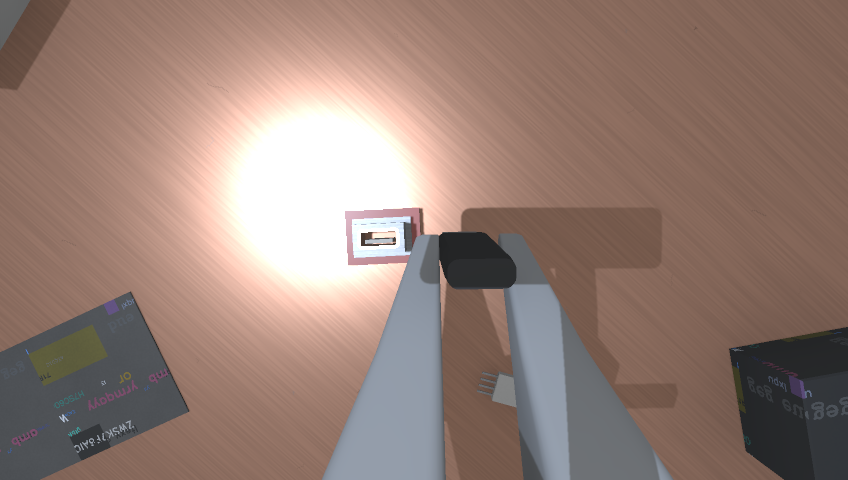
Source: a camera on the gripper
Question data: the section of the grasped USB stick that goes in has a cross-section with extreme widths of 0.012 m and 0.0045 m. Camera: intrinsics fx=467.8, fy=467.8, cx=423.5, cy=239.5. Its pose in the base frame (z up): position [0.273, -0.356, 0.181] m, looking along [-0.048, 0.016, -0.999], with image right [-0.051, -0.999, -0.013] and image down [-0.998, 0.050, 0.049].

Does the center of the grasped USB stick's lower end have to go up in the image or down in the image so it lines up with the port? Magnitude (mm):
0.3 mm down

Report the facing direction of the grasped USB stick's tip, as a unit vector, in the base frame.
[0.12, 0.03, -0.99]

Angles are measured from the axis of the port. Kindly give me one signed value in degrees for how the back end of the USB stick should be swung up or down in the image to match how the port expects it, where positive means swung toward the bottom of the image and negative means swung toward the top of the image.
-6.7°

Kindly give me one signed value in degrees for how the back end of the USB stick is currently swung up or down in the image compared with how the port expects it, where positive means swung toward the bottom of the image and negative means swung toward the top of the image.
+6.7°

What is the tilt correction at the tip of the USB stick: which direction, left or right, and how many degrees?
Right, 2.2°

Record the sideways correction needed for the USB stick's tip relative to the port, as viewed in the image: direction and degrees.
Right, 2.2°

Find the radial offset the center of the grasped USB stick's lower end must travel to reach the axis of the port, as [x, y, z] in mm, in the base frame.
[1.2, 28.1, 0.0]

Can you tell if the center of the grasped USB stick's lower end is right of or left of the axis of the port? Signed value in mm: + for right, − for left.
28.2

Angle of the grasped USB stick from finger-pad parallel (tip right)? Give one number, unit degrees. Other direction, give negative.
-2.5

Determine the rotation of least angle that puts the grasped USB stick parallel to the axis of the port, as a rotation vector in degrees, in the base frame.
[-2, 7, 0]

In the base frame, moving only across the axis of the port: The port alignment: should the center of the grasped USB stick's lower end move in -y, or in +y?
+y

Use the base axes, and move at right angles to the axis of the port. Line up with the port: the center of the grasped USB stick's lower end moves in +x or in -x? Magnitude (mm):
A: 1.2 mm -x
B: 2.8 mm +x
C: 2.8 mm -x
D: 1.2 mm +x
D

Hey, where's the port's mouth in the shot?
(378, 238)

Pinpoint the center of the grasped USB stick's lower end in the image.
(459, 238)

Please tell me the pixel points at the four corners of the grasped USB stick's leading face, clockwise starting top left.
(442, 231), (476, 231), (476, 244), (442, 244)

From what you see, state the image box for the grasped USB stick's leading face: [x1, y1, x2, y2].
[442, 231, 476, 244]

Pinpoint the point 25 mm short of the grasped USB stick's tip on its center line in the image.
(468, 251)

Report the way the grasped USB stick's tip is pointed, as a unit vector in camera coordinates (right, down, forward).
[-0.03, -0.16, 0.99]

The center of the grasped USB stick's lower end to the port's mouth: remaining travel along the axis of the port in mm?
Unclear from nearly end-on: roughly 0 to 10 mm. A look from the side would settle it.

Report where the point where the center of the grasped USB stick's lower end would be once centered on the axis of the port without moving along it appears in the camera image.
(378, 238)

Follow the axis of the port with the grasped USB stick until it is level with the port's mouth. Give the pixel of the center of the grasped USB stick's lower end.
(459, 237)

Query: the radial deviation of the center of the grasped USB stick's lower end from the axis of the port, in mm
28.2
